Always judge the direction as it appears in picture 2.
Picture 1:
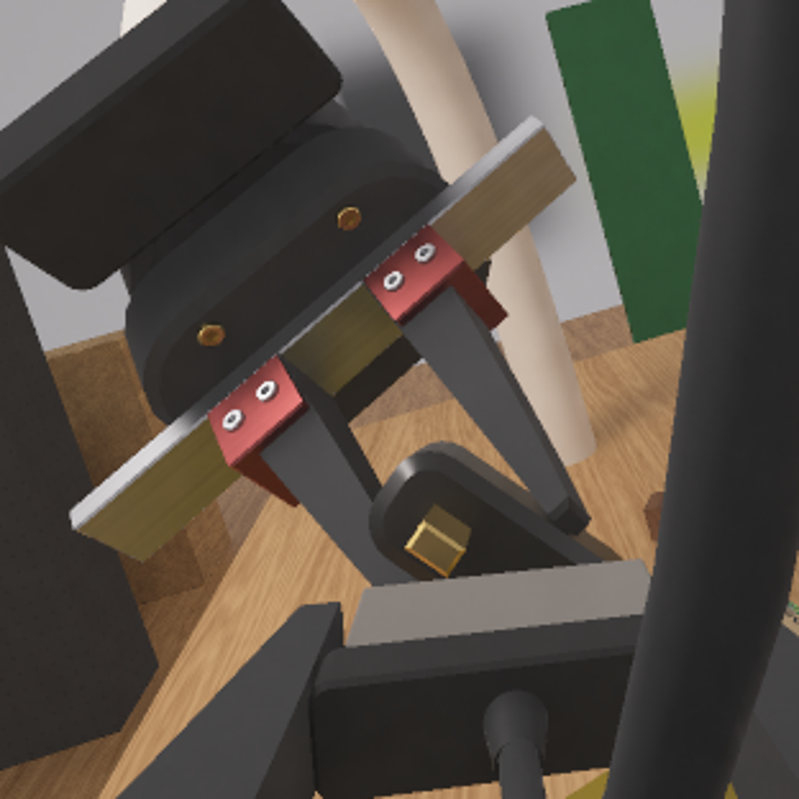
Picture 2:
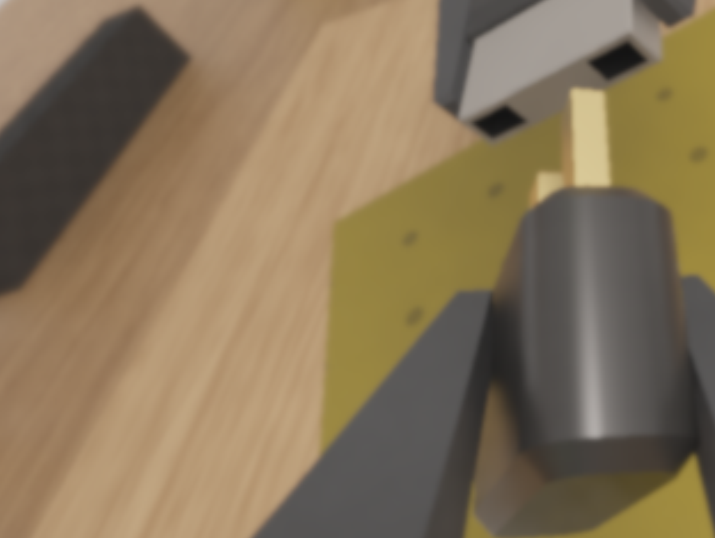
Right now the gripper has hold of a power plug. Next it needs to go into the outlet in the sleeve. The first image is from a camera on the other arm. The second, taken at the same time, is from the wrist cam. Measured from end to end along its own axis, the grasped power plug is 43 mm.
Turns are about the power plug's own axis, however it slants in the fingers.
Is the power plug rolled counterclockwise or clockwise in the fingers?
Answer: Clockwise
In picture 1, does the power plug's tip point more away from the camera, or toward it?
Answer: Toward
